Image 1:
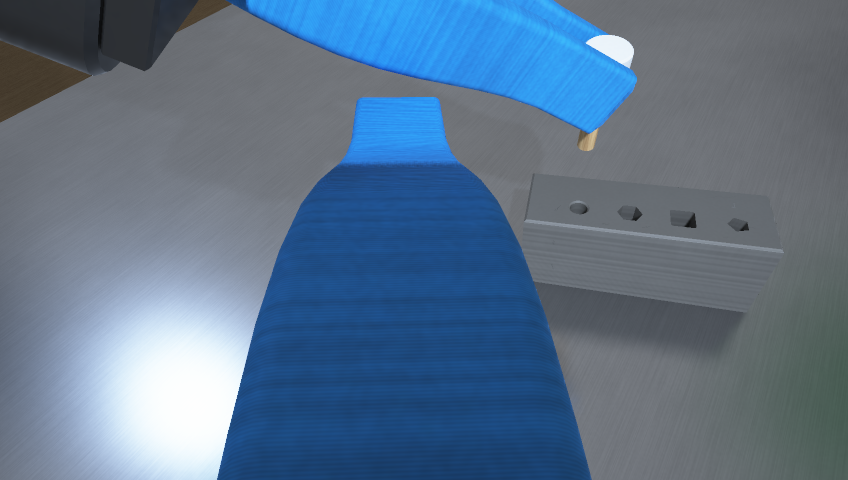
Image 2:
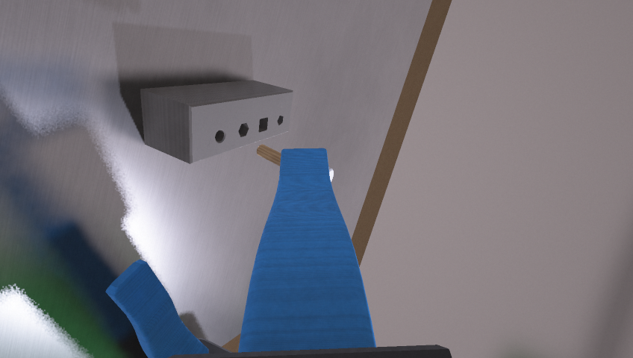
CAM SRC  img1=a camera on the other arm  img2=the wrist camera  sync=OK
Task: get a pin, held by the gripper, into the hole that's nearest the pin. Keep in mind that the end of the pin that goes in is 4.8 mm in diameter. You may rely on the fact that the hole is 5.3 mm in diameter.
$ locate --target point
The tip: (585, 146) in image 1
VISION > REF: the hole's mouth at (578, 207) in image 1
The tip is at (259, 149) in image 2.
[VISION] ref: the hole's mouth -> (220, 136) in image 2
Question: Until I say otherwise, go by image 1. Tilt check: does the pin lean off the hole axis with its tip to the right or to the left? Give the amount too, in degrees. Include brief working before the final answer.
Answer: Tip at (585, 146)
30 mm back along its center line: (607, 53)
If it were straight, that would be at (603, 44)
The difference has a component of 5.1 px to the right
At about 4.37 px/mm, that's 5.1 / 4.37 = 1.2 mm
Its rear end leans asin(1.2 / 30) = 2° that way, so its tip points to the left
=> 2° left
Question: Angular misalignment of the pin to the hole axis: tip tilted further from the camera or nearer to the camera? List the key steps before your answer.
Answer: Tip at (585, 146)
30 mm back along its center line: (607, 53)
If it were straight, that would be at (603, 44)
The difference has a component of 8.0 px nearer to the camera
At about 1.98 px/mm, that's 8.0 / 1.98 = 4.0 mm
Its rear end leans asin(4.0 / 30) = 8° that way, so its tip points further from the camera
=> further
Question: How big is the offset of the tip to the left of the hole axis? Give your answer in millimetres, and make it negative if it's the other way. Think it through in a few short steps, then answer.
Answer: Tip at (585, 146), hole at (578, 207)
Gap along the axis ≈ 22.3 mm
Pushed straight in, it lands at (575, 204)
Its miss has a component of 4.3 px to the left
Scale that way ≈ 3.3 px/mm
Offset = 4.3 / 3.3 = 1.3 mm
=> 1.3
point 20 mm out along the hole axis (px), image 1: (588, 155)
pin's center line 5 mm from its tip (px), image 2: (269, 154)
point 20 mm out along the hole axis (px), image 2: (256, 149)
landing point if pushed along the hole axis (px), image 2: (218, 134)
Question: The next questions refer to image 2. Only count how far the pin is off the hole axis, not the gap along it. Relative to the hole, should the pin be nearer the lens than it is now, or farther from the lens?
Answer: Farther
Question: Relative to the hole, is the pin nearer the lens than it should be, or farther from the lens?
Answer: Nearer
